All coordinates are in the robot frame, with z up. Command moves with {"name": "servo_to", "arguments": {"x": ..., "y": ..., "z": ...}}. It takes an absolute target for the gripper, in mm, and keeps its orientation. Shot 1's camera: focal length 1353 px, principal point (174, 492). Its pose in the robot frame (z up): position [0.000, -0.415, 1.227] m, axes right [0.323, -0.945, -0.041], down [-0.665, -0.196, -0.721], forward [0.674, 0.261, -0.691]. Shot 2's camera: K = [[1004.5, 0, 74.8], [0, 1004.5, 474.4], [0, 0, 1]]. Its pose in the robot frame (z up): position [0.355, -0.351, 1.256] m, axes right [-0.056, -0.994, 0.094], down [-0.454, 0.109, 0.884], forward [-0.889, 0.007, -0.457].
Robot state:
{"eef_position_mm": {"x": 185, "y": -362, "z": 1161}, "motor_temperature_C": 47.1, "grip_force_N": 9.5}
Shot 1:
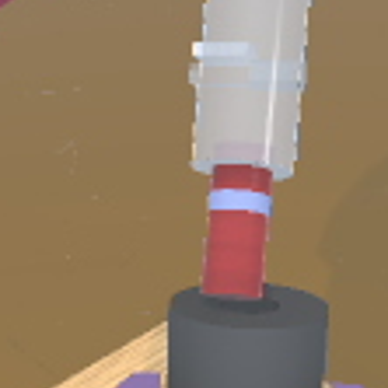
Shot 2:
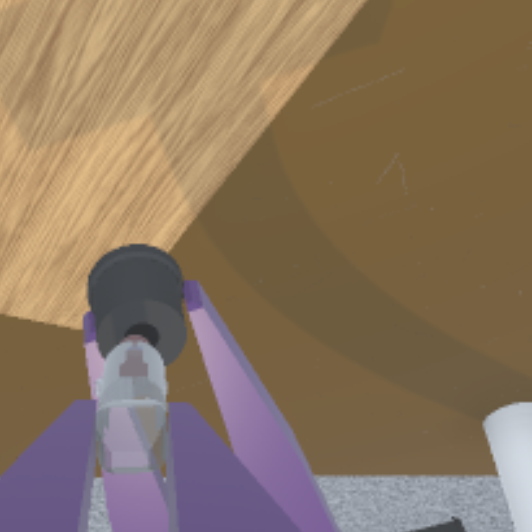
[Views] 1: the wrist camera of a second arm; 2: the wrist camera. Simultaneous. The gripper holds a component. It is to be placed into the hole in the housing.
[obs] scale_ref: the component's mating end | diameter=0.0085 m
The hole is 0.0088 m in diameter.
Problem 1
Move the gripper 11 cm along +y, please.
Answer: {"name": "servo_to", "arguments": {"x": 185, "y": -252, "z": 1161}}
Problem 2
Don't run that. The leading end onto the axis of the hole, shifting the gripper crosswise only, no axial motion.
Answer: {"name": "servo_to", "arguments": {"x": 187, "y": -364, "z": 1160}}
